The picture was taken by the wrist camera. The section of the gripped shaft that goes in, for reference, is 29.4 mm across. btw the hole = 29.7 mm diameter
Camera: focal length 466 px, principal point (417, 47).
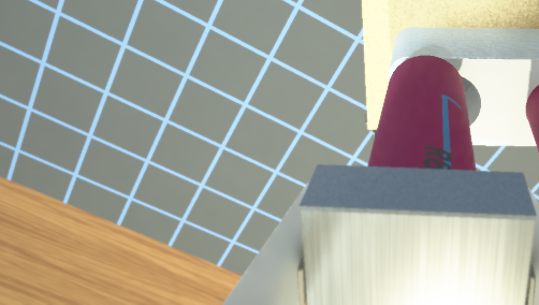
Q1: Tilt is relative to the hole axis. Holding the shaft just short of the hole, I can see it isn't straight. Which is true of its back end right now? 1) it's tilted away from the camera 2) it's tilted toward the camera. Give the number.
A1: 2
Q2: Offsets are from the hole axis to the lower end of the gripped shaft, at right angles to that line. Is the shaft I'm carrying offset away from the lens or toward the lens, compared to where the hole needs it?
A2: It's offset toward the lens.
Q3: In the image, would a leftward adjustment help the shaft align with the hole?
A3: No
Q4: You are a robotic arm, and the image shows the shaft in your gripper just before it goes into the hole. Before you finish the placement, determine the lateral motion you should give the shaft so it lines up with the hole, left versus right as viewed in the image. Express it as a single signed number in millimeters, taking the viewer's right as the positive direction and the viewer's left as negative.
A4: +7.4 mm
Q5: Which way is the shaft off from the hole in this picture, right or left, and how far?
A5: Left, 7.4 mm
